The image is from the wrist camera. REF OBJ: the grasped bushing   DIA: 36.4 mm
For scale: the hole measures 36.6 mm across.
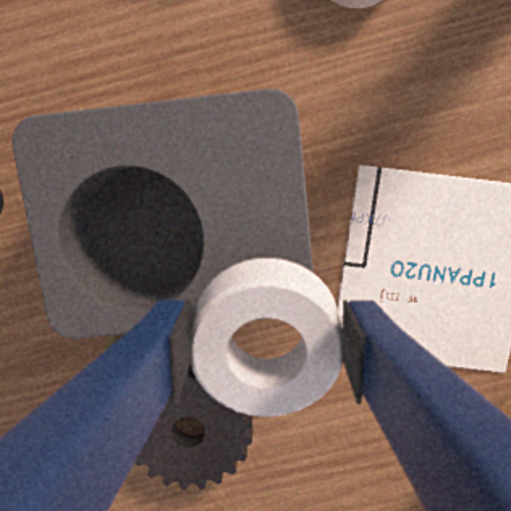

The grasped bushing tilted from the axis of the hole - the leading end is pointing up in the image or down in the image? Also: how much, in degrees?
Up, 12°
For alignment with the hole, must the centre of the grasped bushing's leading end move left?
Yes
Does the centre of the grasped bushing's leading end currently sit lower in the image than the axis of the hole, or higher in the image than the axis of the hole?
Lower
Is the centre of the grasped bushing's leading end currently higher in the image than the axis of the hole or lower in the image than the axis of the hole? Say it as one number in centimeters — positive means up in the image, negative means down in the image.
-2.1
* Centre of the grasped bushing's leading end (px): (266, 326)
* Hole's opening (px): (131, 240)
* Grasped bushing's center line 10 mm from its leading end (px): (266, 345)
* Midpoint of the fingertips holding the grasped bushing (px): (266, 328)
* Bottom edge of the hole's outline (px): (135, 311)
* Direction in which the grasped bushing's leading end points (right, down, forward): [0.00, -0.45, 0.89]
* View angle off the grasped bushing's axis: 27°
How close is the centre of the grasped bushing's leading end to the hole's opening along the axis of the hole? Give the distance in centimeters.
Hard to tell from nearly end-on: about 0.1 to 1.8 cm. A side view would help.
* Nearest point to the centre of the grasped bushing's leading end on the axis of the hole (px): (127, 243)
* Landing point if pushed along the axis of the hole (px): (266, 321)
